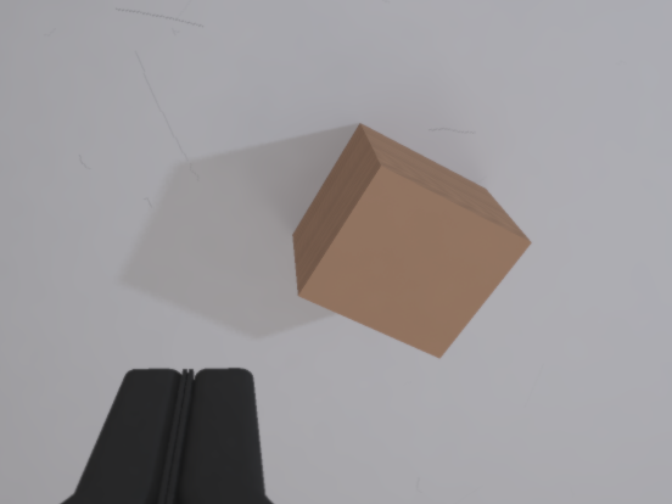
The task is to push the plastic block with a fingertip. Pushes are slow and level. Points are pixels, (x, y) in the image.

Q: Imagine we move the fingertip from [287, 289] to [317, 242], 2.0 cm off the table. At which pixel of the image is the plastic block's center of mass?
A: [399, 238]

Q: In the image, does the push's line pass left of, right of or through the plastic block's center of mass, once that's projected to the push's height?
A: Left of it

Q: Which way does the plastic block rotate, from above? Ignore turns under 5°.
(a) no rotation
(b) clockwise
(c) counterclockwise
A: b
